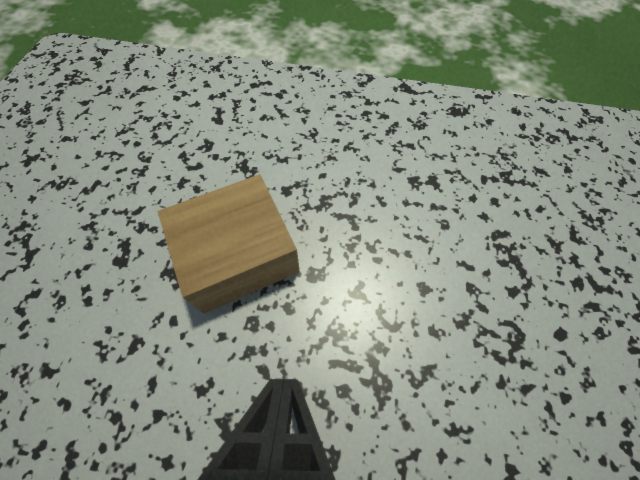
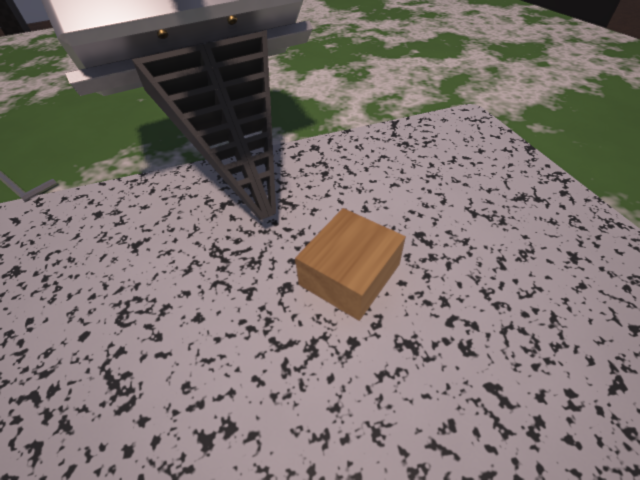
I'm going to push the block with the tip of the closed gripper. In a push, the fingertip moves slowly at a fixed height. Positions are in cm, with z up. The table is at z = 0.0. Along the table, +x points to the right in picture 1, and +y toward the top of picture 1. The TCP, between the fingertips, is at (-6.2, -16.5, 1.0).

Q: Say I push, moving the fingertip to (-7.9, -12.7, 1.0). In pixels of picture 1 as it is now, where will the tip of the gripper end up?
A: (244, 272)

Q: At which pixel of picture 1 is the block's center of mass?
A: (232, 243)

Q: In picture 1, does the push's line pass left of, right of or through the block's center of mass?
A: Through it

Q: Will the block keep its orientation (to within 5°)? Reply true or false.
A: true

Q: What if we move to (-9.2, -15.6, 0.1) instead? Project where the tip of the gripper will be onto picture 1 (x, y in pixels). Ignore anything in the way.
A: (203, 357)

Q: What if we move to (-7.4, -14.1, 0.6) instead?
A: (257, 312)

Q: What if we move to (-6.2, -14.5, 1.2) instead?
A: (287, 319)

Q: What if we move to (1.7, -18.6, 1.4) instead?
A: (568, 469)
